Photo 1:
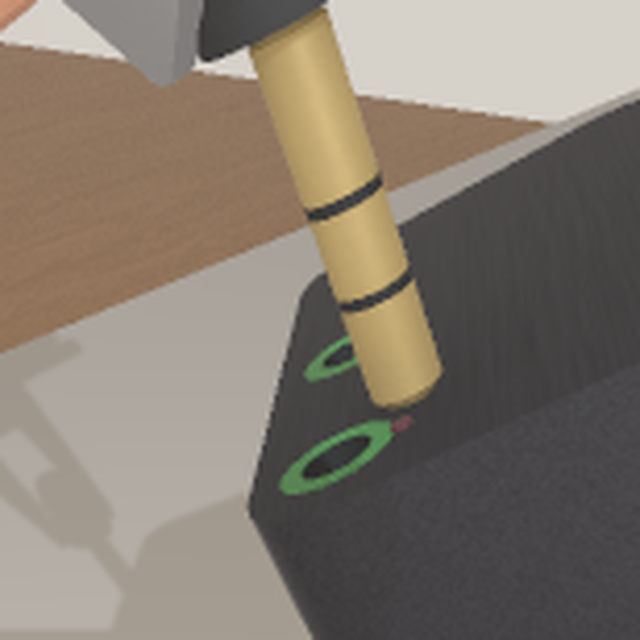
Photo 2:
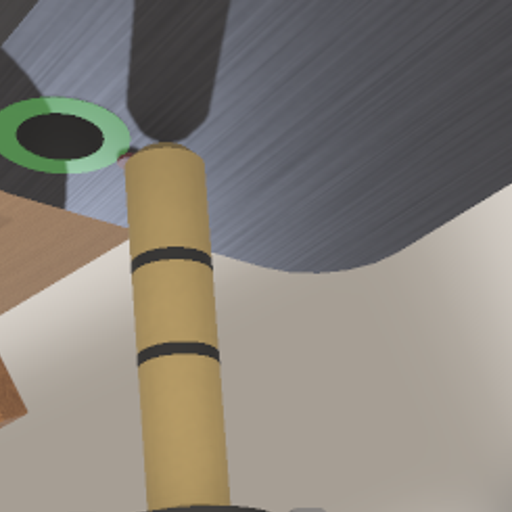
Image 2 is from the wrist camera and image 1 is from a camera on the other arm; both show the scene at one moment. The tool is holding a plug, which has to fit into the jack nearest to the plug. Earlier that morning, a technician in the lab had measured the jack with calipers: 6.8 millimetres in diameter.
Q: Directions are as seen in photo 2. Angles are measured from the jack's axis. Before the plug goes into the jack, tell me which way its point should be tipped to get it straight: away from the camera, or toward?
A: Away
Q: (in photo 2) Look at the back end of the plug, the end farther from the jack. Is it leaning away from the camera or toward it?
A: Away
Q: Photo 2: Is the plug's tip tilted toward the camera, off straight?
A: Yes.
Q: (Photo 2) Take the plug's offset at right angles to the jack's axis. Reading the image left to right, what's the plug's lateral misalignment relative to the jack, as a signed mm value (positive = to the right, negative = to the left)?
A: +8 mm
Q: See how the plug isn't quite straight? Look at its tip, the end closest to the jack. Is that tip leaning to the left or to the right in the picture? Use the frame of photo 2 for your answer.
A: Left
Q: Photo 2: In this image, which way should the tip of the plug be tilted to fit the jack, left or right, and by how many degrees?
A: Right, 3 degrees
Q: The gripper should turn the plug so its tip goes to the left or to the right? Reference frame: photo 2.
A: So the tip goes to the right.
